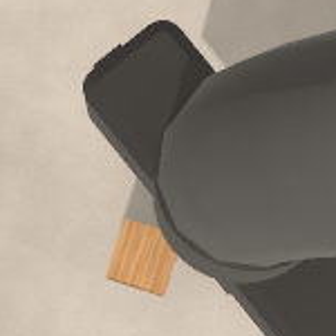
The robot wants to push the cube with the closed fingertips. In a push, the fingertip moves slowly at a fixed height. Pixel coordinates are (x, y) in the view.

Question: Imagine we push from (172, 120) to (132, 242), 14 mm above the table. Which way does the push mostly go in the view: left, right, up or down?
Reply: down

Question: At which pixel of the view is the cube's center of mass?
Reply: (144, 258)

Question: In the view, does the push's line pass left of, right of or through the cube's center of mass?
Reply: Left of it

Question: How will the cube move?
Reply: It slides, and turns counterclockwise by about 50° (seen from above).
